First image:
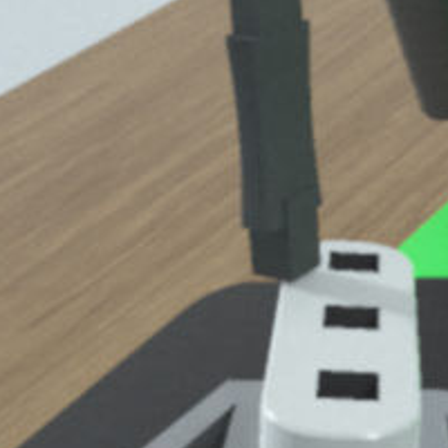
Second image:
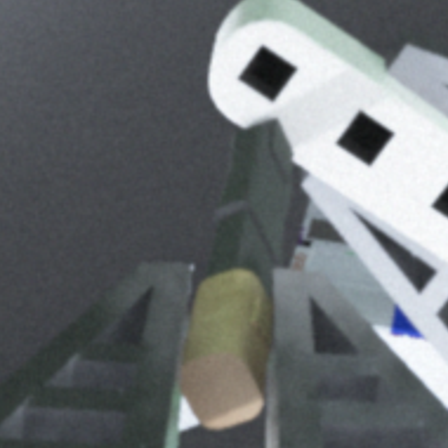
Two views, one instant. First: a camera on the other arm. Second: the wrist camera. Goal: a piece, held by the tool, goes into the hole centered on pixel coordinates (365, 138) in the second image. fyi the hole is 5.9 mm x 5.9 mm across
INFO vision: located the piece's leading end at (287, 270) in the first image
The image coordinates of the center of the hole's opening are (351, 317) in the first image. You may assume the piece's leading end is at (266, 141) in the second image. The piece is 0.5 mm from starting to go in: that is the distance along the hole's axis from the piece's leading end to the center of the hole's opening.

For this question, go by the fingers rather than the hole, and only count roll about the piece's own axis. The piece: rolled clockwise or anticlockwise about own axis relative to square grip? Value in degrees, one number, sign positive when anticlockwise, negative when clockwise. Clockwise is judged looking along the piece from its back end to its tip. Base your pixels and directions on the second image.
27.0
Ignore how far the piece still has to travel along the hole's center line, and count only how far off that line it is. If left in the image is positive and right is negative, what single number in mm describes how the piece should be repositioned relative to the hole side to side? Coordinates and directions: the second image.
-13 mm
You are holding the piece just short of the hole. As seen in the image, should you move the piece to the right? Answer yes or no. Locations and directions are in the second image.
Yes
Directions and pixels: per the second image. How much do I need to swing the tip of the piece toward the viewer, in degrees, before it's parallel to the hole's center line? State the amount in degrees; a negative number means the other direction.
-5.1
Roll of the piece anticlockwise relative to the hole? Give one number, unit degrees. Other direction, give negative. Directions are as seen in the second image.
-32.1
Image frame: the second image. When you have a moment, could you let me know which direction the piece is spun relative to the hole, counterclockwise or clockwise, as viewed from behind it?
Clockwise
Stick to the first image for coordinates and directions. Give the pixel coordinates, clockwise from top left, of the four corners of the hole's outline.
(324, 304), (379, 307), (379, 330), (322, 327)
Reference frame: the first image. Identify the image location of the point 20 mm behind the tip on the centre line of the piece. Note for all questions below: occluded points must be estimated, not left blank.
(273, 99)
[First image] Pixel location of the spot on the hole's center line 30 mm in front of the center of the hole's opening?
(367, 39)
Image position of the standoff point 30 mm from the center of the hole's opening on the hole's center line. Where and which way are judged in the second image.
(377, 228)
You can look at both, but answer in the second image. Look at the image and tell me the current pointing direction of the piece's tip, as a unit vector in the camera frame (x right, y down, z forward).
[0.07, -0.37, 0.93]
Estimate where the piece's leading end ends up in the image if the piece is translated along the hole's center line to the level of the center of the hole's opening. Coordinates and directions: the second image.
(266, 139)
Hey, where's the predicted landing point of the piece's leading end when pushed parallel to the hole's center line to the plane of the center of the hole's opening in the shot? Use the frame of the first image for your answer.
(286, 275)
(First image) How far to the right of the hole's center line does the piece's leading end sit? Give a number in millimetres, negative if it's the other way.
-7
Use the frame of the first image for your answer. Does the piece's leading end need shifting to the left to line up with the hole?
no
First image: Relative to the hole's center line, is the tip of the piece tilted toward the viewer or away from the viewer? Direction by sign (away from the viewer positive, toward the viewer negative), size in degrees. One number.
0.0
